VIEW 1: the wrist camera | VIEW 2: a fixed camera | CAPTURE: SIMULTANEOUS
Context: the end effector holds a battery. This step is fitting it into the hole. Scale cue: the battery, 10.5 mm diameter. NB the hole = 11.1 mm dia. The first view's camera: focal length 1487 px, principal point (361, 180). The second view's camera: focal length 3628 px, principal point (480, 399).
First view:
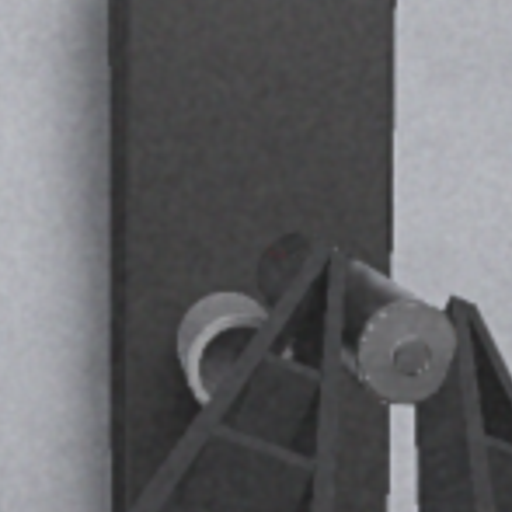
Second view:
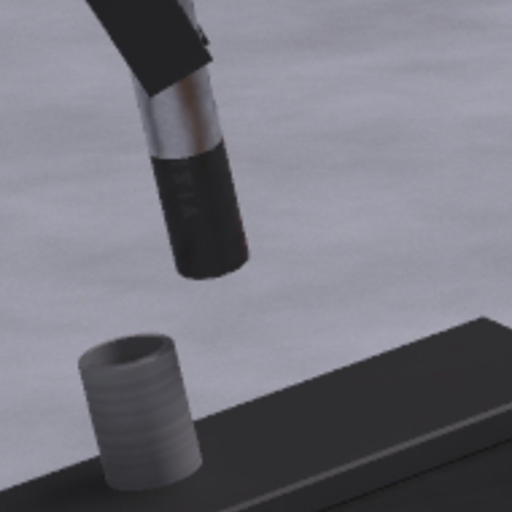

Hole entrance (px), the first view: (240, 367)
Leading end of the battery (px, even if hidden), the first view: (297, 273)
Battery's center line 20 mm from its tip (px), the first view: (340, 305)
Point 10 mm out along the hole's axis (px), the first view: (249, 383)
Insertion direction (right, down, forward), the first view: [-0.19, -0.08, 0.98]
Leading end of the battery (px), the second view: (213, 264)
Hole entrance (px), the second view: (125, 350)
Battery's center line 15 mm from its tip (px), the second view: (191, 167)
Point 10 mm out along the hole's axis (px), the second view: (109, 284)
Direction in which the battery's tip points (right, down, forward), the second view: [0.17, 0.88, 0.44]
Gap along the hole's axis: 10 mm
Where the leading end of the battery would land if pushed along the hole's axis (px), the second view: (228, 328)
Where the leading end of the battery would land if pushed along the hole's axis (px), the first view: (286, 263)
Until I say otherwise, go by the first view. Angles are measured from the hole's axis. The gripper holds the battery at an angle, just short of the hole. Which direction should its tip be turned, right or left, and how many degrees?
Right, 6 degrees
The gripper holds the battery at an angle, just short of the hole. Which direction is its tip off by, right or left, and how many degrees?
Left, 6 degrees
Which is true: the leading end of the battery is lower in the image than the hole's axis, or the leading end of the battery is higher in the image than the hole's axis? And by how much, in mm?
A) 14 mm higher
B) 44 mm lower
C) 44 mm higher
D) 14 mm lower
A
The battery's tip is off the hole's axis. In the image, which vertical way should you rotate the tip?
Down
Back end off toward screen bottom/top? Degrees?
Toward screen bottom, 2°
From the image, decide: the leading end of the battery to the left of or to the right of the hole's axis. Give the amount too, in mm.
6 mm right
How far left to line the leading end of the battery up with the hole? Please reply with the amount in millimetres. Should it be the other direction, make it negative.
6
